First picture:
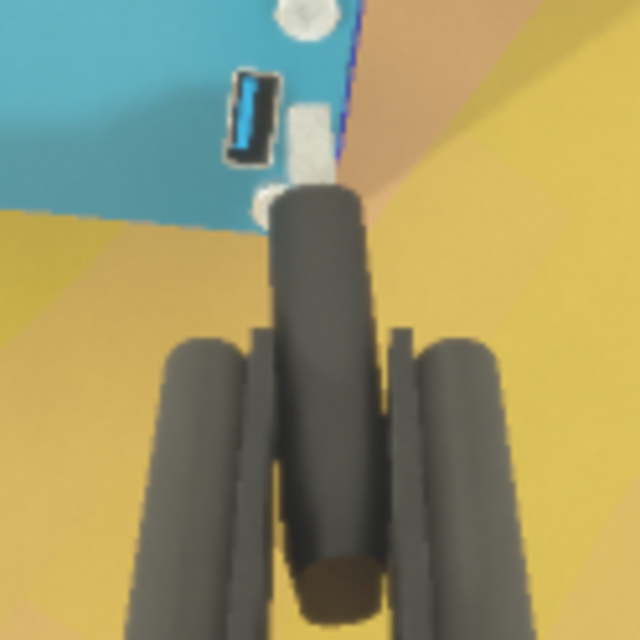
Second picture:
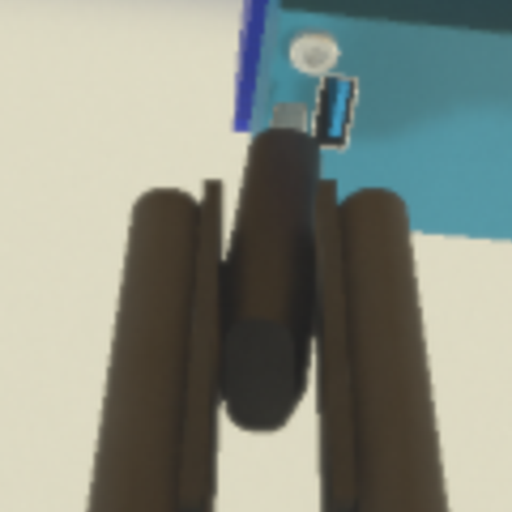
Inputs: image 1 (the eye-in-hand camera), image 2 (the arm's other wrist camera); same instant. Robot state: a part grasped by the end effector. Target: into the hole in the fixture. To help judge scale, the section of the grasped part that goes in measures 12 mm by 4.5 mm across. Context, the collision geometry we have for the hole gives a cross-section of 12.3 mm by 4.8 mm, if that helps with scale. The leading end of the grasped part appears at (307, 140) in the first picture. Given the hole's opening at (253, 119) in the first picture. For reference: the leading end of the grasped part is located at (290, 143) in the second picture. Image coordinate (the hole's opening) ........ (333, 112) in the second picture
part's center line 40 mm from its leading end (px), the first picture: (335, 506)
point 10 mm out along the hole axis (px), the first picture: (247, 175)

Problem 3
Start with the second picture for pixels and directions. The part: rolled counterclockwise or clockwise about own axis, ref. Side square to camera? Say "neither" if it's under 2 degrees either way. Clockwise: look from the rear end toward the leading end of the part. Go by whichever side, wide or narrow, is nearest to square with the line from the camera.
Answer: counterclockwise
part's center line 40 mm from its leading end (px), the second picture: (265, 329)

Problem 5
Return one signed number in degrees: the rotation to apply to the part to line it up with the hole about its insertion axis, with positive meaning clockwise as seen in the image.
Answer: 6.8

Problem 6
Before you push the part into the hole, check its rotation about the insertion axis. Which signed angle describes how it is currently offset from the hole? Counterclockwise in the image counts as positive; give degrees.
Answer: +6.8°
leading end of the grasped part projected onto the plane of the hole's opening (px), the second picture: (289, 117)
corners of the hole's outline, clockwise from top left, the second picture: (323, 76), (356, 79), (344, 148), (311, 145)

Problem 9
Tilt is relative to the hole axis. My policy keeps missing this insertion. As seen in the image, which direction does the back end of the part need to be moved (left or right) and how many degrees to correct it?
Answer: Right, 3.8 degrees

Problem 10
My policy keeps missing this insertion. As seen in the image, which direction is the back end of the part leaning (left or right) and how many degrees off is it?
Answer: Left, 3.8 degrees

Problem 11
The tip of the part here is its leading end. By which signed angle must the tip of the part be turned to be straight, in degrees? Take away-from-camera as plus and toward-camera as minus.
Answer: -14.5°
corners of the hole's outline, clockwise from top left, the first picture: (237, 71), (280, 75), (268, 165), (226, 161)
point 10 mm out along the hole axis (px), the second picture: (337, 163)
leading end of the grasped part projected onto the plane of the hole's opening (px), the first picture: (308, 112)

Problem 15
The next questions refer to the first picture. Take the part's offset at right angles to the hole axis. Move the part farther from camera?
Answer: Yes
